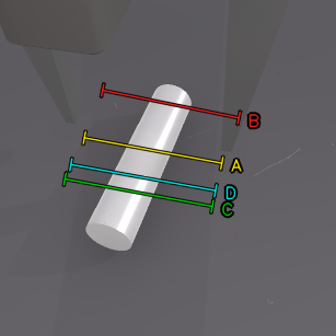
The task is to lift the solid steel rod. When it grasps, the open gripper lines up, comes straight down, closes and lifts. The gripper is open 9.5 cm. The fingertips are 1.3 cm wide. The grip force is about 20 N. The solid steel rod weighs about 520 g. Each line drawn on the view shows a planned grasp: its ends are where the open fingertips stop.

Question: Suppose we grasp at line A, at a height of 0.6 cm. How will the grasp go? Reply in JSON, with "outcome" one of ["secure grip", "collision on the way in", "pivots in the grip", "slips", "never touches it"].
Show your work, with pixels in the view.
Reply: Open fingertips: (84, 137) and (221, 163)
Way in: clear.
The fingers overlap it by 2.2 cm from their tips.
Width at the pads: 2.7 cm
Once gripped, the pads press on it head-on.
Weight: about 520 g
Center of mass: (144, 160), 1.6 cm horizontally from the middle of where it's gripped
The pads can hold that.
Answer: {"outcome": "secure grip"}
